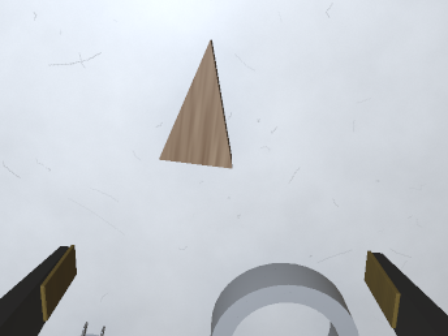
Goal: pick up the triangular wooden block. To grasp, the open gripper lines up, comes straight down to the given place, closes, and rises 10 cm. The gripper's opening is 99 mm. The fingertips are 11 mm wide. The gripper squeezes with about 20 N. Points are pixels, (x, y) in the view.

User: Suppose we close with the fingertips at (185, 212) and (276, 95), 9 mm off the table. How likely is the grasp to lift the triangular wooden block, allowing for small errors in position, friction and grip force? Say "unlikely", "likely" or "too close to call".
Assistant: too close to call
